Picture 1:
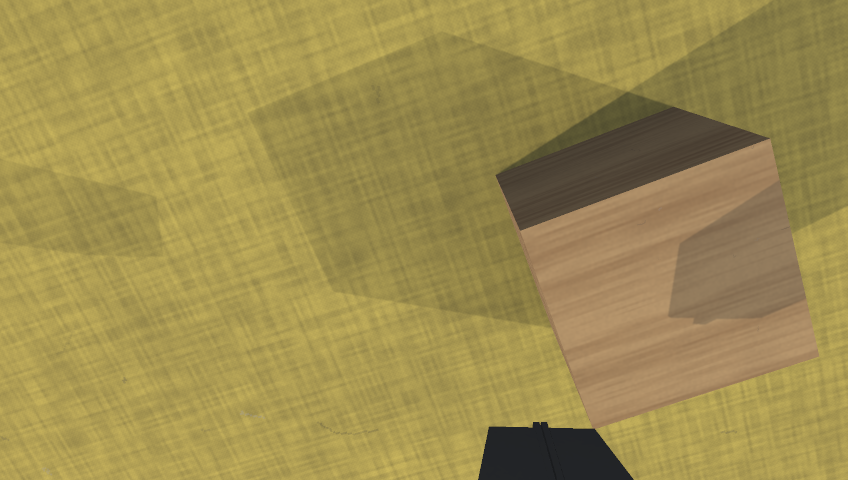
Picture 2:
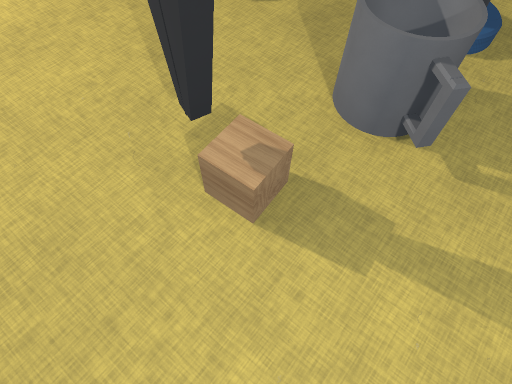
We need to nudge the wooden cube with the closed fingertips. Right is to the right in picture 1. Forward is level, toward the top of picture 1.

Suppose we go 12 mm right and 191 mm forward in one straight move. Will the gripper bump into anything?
Yes.
